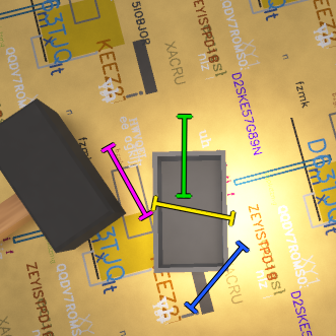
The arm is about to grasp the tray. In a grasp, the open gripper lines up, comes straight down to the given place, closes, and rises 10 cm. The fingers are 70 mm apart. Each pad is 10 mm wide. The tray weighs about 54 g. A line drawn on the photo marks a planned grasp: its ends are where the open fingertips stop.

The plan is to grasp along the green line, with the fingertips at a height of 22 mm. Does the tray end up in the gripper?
Yes.
